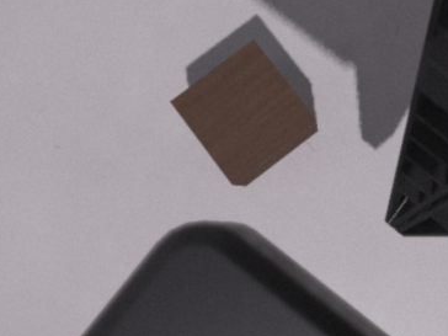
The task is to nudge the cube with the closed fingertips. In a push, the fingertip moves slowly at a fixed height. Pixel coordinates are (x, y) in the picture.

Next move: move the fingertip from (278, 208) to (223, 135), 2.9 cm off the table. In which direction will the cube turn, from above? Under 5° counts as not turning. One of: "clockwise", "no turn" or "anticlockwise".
clockwise

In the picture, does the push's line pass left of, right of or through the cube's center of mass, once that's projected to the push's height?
Left of it

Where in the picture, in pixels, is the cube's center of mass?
(249, 117)

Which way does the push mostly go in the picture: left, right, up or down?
up
